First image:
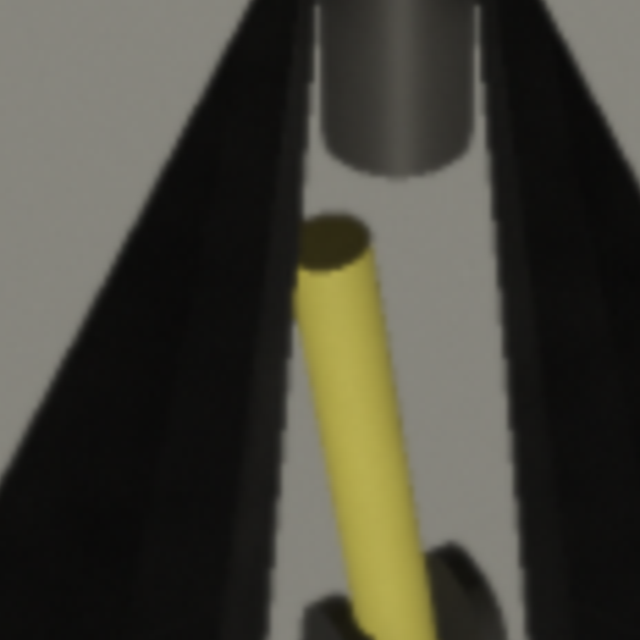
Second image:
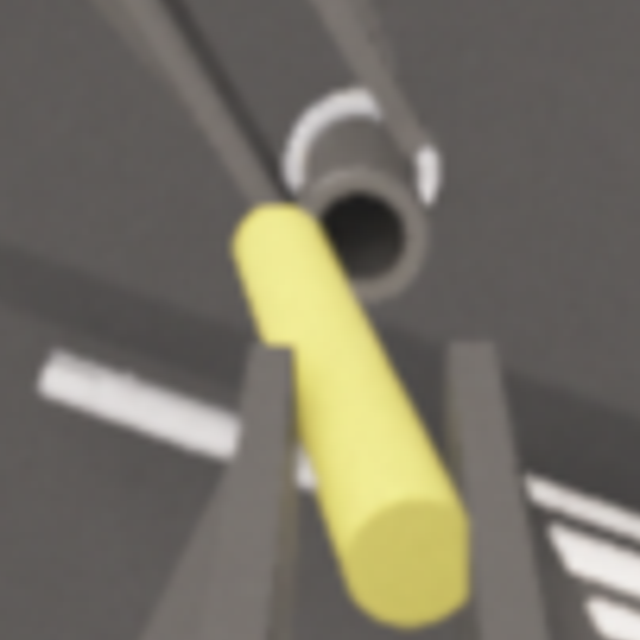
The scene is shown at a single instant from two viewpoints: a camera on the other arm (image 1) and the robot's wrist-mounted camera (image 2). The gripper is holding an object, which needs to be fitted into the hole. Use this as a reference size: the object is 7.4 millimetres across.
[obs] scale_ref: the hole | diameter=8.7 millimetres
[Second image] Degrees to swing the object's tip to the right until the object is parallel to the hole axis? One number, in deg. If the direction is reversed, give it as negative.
8

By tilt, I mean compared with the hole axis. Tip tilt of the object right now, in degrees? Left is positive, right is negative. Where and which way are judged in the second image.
+8°
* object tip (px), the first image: (327, 241)
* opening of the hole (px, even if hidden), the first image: (397, 137)
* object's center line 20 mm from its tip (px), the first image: (358, 416)
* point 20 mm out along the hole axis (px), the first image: (397, 330)
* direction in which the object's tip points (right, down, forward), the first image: [-0.12, -0.86, -0.49]
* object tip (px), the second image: (279, 248)
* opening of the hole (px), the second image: (359, 237)
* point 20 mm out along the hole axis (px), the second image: (358, 290)
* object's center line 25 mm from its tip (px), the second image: (311, 323)
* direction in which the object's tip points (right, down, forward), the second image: [-0.15, -0.27, 0.95]
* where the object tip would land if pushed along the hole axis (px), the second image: (282, 230)
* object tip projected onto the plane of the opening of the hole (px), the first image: (326, 165)

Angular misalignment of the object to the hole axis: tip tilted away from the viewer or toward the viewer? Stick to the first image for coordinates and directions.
toward

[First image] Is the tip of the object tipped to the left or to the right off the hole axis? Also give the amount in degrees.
7° left

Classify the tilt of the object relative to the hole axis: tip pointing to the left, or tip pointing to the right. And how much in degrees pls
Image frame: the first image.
7° left
